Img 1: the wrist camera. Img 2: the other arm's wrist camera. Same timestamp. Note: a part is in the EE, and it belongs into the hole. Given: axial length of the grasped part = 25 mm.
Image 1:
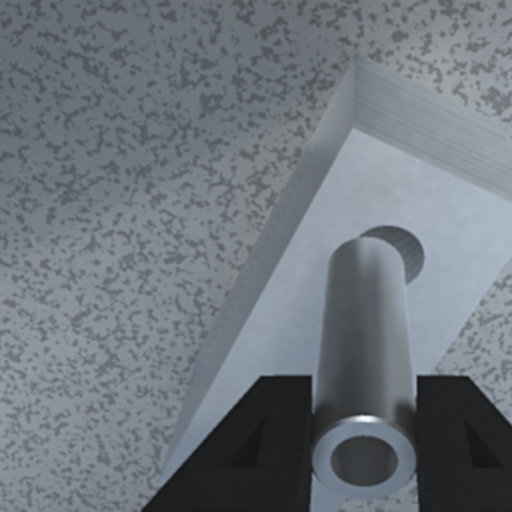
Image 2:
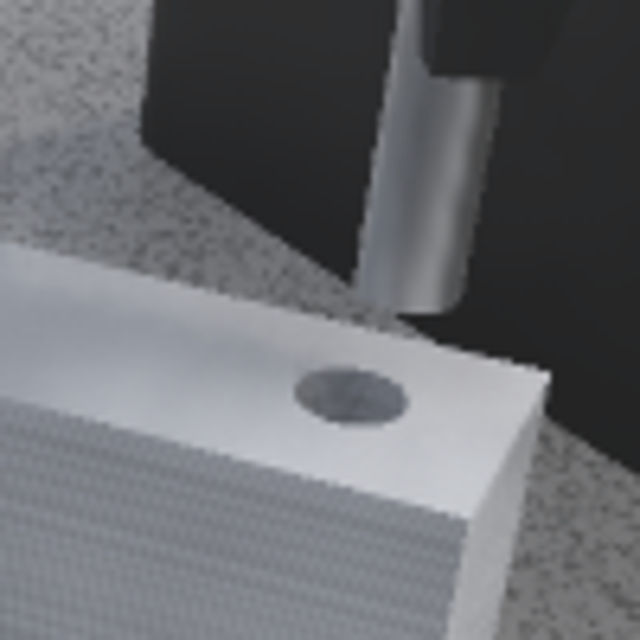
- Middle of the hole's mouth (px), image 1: (387, 258)
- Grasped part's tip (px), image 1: (365, 270)
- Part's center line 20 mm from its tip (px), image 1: (364, 412)
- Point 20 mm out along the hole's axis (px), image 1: (392, 379)
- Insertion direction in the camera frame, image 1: [0.00, -0.37, 0.93]
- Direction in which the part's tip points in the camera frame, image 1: [0.01, -0.36, 0.93]
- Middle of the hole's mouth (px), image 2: (351, 396)
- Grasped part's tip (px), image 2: (407, 289)
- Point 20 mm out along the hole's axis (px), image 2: (390, 155)
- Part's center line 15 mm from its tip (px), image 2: (440, 103)
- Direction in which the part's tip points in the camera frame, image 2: [-0.02, 0.79, 0.61]
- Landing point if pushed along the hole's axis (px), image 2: (391, 380)
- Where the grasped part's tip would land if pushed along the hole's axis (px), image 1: (365, 231)

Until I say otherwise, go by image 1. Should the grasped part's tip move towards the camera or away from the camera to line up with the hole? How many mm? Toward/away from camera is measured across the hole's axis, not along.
Away, 3.6 mm

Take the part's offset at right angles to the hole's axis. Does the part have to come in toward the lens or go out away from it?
out

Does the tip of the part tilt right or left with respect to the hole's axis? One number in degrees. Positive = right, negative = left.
0.2
